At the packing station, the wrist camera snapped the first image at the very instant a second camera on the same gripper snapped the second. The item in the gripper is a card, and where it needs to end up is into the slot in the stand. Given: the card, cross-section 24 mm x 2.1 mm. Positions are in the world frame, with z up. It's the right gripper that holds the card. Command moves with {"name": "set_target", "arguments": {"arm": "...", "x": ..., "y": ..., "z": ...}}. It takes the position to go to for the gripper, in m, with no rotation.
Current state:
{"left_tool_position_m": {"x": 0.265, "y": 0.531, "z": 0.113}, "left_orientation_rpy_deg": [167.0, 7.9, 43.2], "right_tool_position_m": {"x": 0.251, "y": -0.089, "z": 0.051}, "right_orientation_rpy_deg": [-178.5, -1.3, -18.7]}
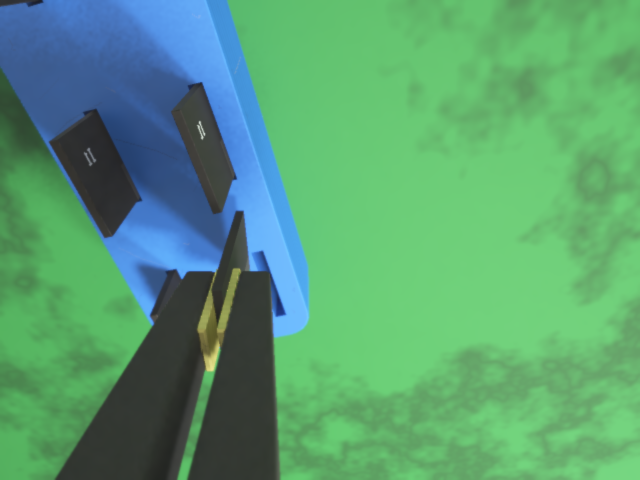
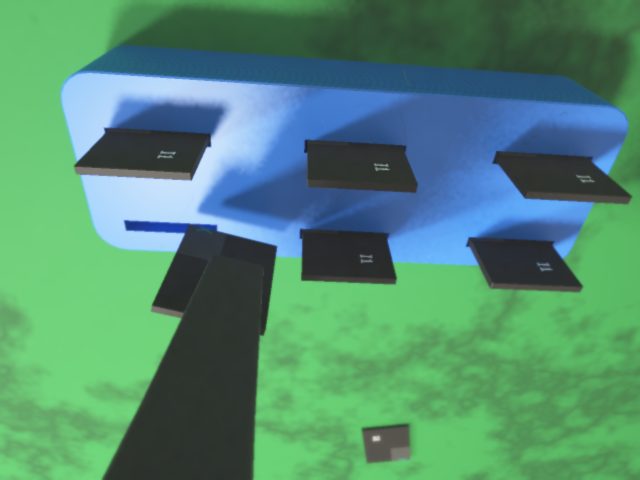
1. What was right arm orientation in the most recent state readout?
[-178.5, -1.3, -18.7]

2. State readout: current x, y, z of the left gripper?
{"x": 0.265, "y": 0.531, "z": 0.113}

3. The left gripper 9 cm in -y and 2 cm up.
{"name": "set_target", "arguments": {"arm": "left", "x": 0.265, "y": 0.441, "z": 0.133}}

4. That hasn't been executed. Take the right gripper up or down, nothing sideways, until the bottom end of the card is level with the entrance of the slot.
{"name": "set_target", "arguments": {"arm": "right", "x": 0.251, "y": -0.089, "z": 0.046}}
